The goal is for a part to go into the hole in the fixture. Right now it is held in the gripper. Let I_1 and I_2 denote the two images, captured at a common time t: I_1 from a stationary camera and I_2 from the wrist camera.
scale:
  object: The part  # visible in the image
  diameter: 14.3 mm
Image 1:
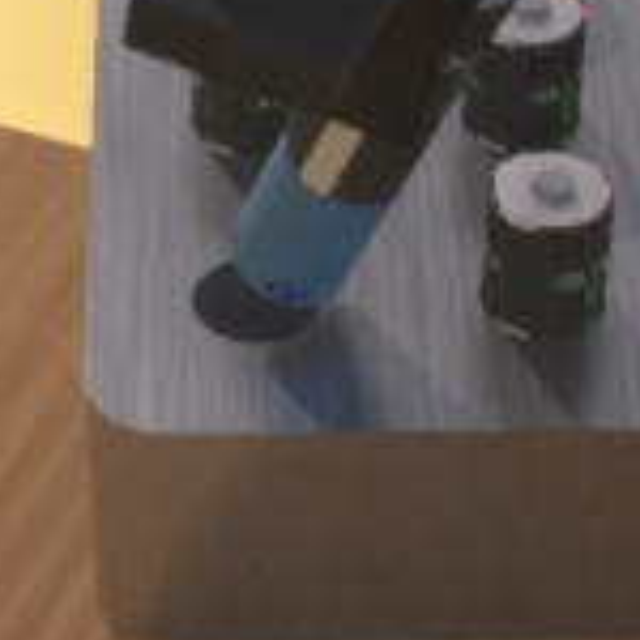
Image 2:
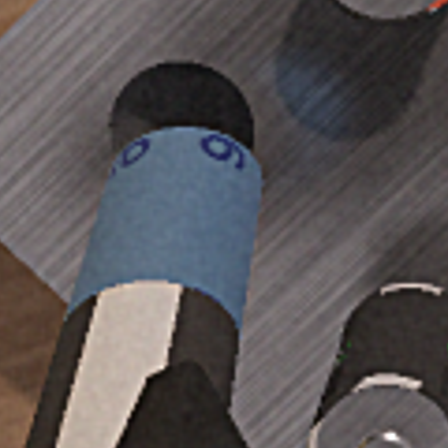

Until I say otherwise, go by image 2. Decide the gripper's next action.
Swing the part's rear end 8 degrees to the left and 20 degrees toward the top of the picture, pivoting on its tip. Shift the part 2.5 mm to the left and 2.6 mm toward the top of the picture. Then slide it straight in.
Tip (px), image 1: (286, 258)
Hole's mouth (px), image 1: (255, 299)
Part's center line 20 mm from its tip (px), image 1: (351, 147)
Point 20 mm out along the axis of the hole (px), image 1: (255, 165)
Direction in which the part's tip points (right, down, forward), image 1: [-0.35, 0.56, 0.75]
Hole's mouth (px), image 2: (181, 130)
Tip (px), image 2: (186, 181)
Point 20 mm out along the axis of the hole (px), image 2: (102, 221)
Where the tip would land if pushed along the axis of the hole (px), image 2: (207, 154)
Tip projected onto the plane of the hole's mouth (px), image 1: (286, 299)
